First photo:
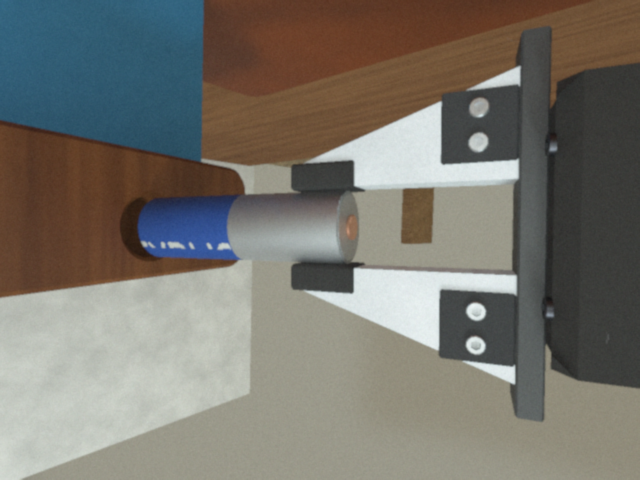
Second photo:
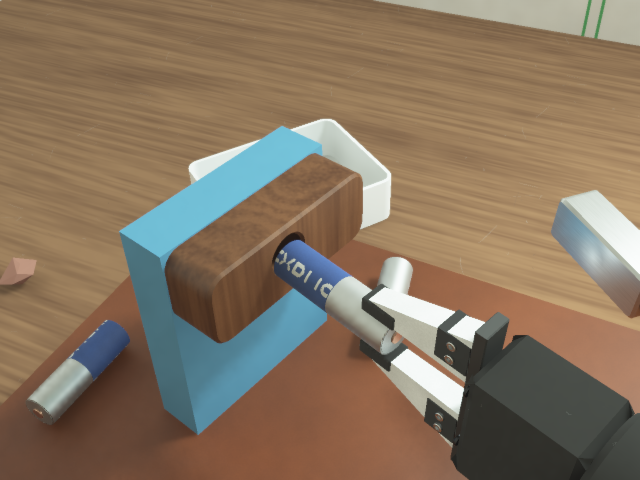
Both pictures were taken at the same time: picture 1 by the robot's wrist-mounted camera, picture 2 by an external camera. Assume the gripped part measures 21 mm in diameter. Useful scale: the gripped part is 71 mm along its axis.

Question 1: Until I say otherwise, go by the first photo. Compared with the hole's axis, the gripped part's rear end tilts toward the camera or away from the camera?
away
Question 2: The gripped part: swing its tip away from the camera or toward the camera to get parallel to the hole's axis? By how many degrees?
away, 5°
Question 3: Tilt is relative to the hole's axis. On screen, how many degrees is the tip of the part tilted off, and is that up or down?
2°, down
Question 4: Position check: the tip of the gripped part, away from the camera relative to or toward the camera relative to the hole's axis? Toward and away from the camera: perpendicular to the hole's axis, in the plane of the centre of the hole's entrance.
away
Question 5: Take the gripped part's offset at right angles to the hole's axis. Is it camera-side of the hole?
No.
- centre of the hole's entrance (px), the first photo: [152, 226]
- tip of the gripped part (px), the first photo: [161, 227]
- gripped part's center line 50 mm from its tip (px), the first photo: [287, 227]
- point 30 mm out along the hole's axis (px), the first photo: [217, 229]
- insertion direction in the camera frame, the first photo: [-0.89, -0.05, 0.46]
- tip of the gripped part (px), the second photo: [289, 258]
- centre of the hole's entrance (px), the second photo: [288, 254]
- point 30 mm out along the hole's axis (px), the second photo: [335, 280]
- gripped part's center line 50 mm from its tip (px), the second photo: [363, 311]
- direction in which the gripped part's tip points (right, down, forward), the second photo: [-0.70, -0.48, 0.53]
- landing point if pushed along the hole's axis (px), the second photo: [285, 256]
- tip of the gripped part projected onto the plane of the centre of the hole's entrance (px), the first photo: [157, 227]
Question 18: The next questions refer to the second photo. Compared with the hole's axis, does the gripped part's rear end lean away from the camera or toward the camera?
toward
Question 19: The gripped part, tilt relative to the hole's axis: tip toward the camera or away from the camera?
away
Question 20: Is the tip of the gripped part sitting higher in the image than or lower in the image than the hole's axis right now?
lower
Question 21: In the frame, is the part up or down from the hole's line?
It's down from the line in the frame.
